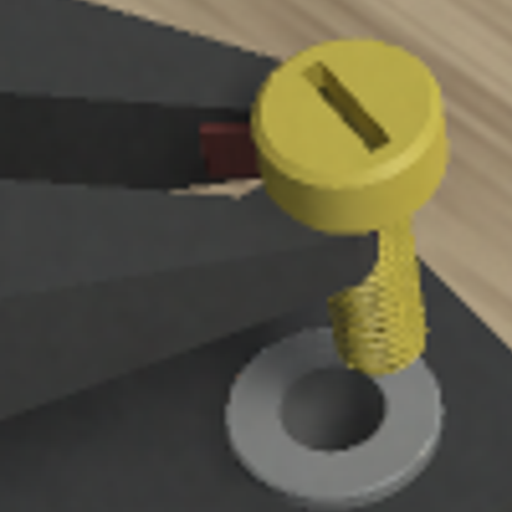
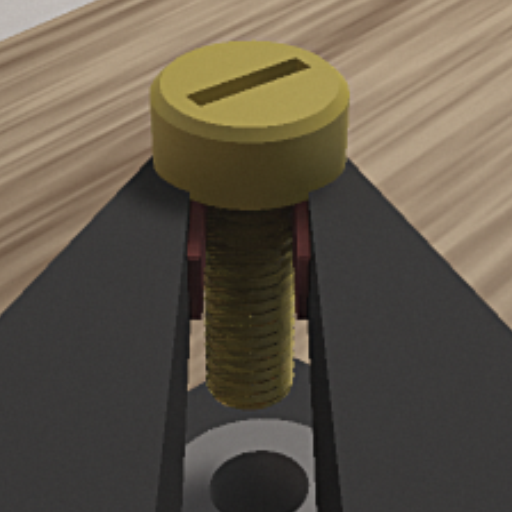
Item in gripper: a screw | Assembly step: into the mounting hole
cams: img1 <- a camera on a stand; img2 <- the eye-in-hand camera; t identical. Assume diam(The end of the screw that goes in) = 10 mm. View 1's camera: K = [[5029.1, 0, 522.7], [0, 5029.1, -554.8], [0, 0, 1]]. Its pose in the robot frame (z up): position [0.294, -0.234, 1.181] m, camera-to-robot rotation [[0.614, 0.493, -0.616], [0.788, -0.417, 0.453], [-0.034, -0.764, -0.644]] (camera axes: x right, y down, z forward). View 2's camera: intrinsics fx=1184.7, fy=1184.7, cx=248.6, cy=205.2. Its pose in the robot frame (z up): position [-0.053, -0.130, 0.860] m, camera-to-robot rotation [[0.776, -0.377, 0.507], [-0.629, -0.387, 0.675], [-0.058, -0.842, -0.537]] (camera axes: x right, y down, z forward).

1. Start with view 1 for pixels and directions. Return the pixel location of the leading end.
(380, 339)

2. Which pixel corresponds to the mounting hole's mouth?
(332, 409)

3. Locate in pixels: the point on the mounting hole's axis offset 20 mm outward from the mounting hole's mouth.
(321, 284)

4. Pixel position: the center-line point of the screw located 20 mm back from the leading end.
(363, 220)

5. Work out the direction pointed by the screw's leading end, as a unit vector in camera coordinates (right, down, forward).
[0.07, 0.72, 0.69]

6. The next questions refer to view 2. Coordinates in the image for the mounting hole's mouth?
(259, 486)

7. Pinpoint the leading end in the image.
(249, 381)

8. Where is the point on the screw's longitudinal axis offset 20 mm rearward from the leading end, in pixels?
(249, 238)

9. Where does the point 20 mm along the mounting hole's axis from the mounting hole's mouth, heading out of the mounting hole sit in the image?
(248, 349)

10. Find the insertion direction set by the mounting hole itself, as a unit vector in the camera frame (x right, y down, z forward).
[0.06, 0.84, 0.54]

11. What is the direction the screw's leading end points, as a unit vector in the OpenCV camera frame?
[0.00, 0.82, 0.57]

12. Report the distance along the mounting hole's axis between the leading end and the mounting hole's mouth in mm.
10.7 mm

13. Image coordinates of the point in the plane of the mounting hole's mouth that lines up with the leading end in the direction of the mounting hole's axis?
(254, 451)

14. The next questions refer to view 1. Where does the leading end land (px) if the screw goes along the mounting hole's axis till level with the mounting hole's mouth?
(386, 405)

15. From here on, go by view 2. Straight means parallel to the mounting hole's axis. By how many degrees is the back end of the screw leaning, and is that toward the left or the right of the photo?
3°, toward the right.

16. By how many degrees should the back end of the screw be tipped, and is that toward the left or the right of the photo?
3°, toward the left.

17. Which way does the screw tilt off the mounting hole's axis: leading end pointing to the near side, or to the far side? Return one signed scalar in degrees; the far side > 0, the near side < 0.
2

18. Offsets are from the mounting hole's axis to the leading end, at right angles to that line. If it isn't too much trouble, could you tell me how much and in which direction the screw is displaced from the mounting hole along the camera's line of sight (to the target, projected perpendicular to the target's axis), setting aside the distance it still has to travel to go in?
5.6 mm away from the camera

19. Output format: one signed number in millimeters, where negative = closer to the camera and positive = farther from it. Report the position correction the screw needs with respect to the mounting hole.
-5.6

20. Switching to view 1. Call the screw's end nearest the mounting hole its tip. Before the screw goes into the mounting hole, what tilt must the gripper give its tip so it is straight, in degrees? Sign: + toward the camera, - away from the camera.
+3°

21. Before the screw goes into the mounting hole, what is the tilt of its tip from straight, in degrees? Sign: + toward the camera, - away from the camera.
-3°
